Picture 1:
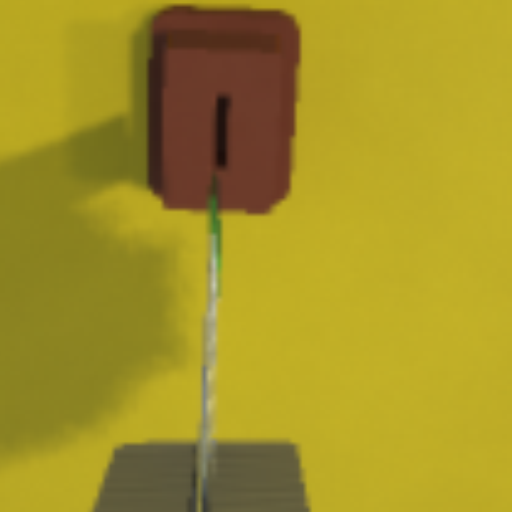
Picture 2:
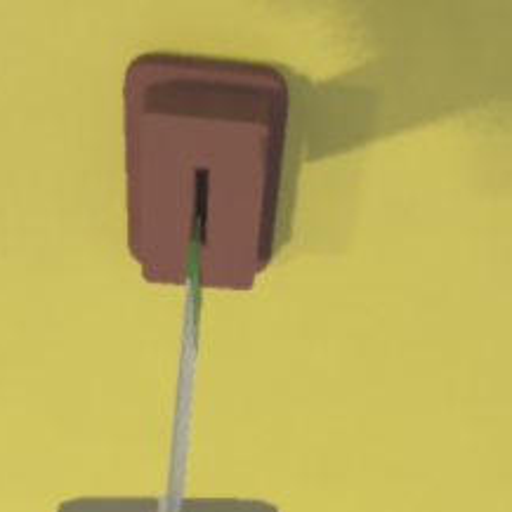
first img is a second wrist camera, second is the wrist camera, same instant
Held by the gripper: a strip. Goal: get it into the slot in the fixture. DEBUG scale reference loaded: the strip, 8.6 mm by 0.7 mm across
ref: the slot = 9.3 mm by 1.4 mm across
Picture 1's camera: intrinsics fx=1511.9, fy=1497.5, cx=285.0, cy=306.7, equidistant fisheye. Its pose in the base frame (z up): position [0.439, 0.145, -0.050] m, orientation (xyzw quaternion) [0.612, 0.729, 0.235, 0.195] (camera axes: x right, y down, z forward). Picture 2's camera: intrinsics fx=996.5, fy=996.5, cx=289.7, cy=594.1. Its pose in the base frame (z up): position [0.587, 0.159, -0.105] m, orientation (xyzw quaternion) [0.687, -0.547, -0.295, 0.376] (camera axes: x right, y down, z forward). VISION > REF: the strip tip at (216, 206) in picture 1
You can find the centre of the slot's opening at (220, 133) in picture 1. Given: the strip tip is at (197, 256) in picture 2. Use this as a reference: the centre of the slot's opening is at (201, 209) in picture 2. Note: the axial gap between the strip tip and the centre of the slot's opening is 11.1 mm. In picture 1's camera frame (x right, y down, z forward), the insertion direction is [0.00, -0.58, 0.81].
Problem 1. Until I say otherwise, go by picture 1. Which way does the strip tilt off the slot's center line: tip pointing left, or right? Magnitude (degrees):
1 deg left

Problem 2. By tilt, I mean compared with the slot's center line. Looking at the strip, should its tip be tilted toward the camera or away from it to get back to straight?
away

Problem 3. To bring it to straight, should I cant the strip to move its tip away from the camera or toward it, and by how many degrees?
Tip away from the camera, 6°

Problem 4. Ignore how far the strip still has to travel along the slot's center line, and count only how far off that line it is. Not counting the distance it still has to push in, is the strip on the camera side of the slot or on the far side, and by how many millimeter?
On the far side, 2.7 mm.
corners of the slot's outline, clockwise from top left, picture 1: (215, 96), (228, 97), (225, 169), (212, 169)
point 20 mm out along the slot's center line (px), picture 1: (213, 230)
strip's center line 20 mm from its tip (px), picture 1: (210, 332)
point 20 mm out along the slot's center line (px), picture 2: (192, 341)
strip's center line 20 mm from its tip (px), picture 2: (184, 390)
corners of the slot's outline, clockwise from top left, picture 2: (196, 170), (209, 171), (205, 246), (193, 245)
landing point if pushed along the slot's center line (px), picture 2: (201, 186)
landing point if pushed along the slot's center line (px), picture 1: (219, 154)
